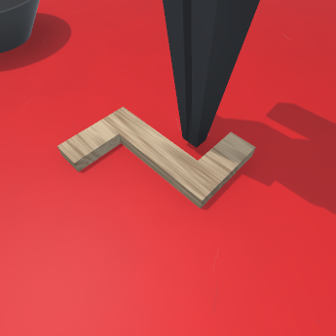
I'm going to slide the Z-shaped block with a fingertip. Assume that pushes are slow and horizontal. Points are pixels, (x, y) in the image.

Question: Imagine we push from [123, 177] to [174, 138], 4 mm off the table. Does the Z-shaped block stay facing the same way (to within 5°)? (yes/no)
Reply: yes
